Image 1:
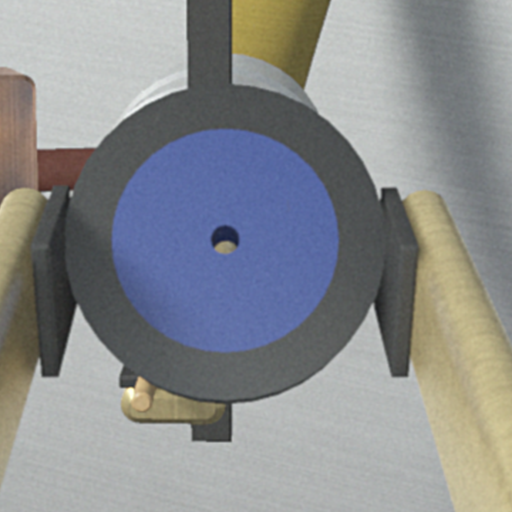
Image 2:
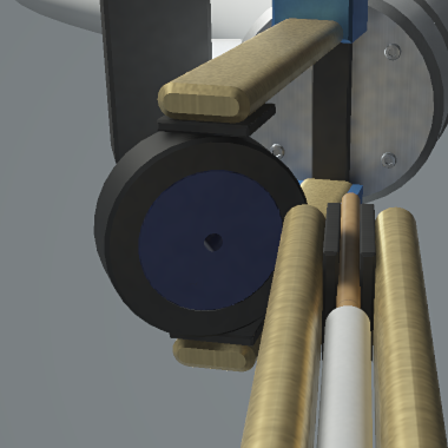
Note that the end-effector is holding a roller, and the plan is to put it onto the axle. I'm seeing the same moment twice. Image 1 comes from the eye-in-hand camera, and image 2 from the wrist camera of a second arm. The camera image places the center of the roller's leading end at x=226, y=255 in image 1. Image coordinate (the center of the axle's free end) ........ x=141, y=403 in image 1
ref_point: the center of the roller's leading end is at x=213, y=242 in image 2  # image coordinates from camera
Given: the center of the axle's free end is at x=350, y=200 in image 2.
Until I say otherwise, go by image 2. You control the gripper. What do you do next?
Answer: Tilt the roller's back end 23 degrees right and 7 degrees to the near side, pivoting on its leading end. Move the roller 23 mm right and 19 mm to the near side. Then push it straight on.
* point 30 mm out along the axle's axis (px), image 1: x=116, y=485
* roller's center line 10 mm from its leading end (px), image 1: x=225, y=241
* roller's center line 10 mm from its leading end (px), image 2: x=199, y=225
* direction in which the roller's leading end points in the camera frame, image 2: [0.42, 0.39, -0.82]
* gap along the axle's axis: 12 mm
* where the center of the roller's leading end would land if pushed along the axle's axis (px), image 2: x=204, y=266
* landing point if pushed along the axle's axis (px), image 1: x=229, y=236
